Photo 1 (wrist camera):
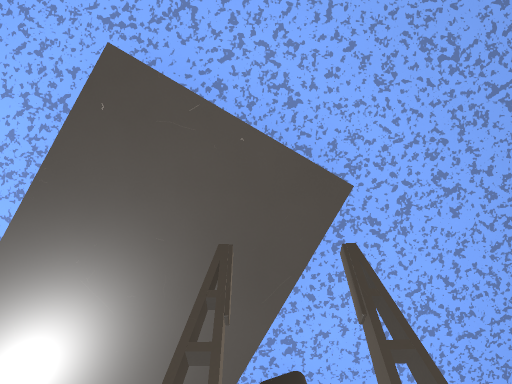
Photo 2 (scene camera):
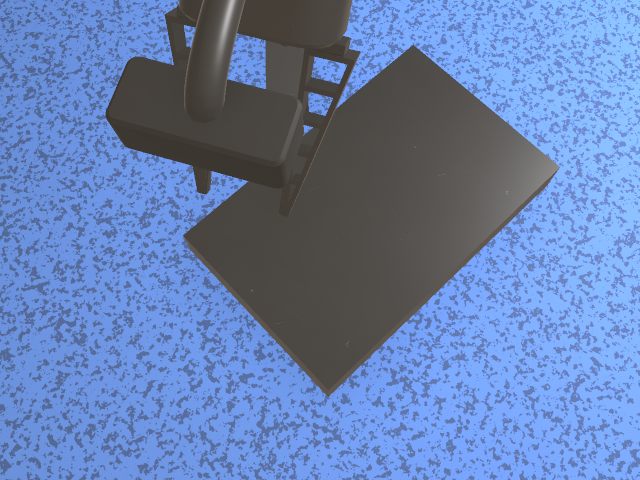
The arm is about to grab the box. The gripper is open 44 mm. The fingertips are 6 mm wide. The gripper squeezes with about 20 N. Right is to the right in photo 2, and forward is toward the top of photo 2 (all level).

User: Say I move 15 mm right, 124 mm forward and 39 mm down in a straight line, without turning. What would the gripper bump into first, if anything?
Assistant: The box
